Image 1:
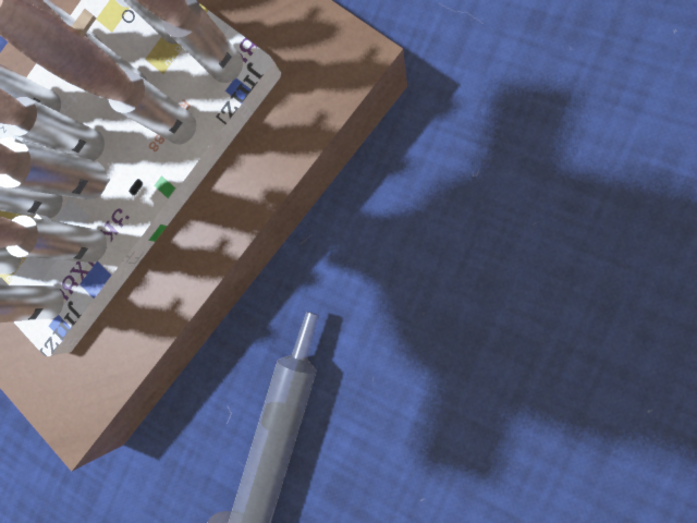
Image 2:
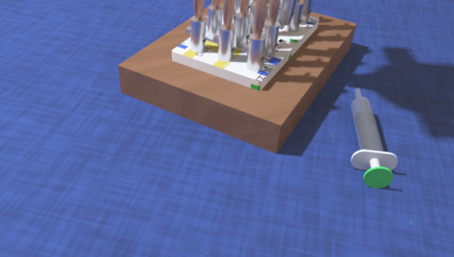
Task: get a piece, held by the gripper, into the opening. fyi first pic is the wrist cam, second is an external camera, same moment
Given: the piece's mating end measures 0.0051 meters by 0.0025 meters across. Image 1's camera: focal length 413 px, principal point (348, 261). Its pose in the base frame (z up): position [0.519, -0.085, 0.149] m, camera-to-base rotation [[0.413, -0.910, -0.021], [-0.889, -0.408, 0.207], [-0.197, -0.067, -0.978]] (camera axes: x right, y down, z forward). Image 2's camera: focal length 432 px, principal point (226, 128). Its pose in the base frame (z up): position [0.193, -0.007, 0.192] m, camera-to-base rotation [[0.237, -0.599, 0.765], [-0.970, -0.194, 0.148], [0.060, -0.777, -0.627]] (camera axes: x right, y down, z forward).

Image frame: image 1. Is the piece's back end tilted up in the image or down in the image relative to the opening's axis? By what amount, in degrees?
4.4° down
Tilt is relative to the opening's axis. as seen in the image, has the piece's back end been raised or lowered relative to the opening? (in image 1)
it's been lowered.
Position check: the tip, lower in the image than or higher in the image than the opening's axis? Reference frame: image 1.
lower
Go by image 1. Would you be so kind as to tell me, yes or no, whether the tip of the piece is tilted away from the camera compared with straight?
Yes
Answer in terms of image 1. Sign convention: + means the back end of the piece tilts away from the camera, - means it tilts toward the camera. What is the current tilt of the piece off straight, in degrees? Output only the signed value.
-5.5
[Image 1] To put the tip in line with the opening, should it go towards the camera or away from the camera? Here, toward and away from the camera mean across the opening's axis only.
towards
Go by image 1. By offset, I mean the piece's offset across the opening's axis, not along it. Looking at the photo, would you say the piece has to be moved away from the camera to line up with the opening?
No
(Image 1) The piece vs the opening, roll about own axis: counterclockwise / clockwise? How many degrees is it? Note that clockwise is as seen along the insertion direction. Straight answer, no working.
1.4° counterclockwise
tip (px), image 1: (104, 182)
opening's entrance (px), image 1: (135, 187)
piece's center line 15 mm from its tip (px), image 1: (63, 174)
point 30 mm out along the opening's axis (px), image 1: (54, 158)
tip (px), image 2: (282, 27)
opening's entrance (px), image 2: (280, 40)
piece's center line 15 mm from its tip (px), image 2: (286, 10)
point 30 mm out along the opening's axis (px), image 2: (286, 4)
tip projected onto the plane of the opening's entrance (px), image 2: (279, 41)
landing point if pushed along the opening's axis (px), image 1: (132, 192)
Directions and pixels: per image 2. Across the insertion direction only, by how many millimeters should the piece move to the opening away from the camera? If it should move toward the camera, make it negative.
+2 mm
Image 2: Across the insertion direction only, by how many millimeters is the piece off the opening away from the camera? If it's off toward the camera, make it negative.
-2 mm
